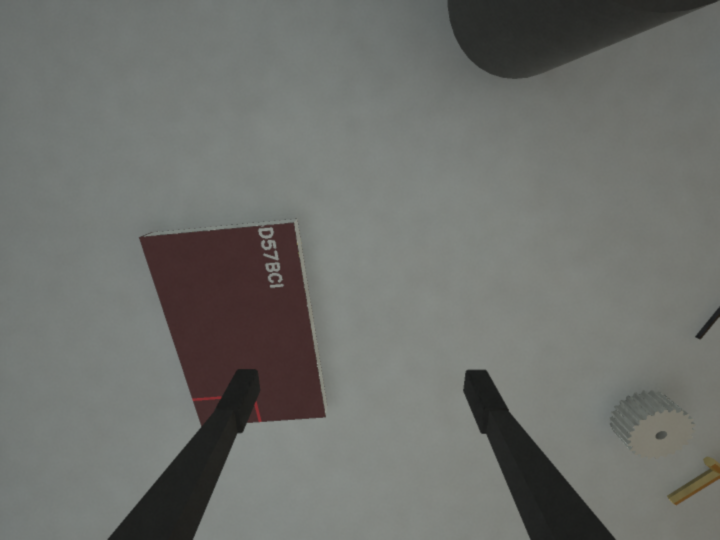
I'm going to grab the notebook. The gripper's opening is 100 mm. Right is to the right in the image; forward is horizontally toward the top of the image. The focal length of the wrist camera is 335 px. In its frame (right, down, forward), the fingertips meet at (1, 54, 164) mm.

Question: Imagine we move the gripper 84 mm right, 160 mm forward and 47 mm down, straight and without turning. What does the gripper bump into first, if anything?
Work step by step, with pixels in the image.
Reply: Path of the gripper's tip: (361, 380) to (546, 22)
Height above the table: 55 mm to 8 mm
Nothing is in the way.
Answer: Nothing
